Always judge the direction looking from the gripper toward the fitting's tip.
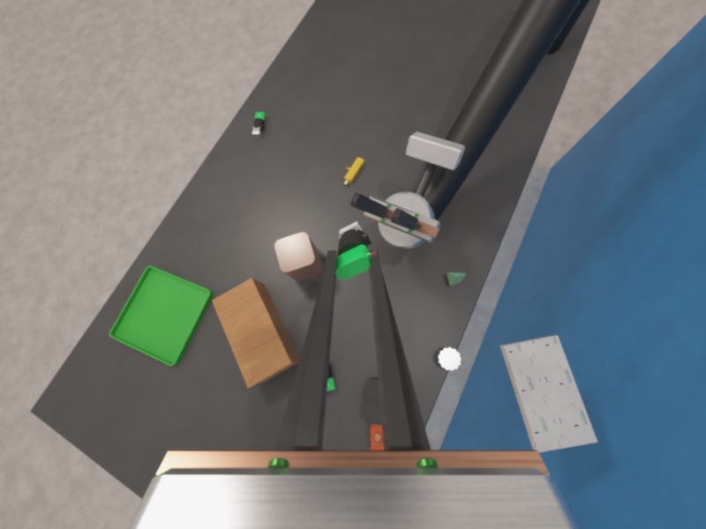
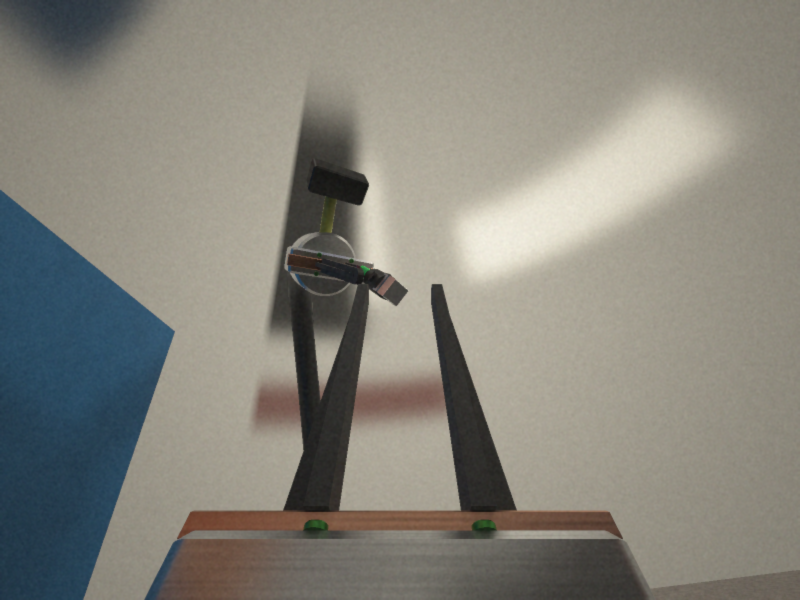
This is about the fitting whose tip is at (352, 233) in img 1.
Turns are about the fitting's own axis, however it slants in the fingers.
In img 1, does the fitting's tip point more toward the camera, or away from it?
Away
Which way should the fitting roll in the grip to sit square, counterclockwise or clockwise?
Clockwise
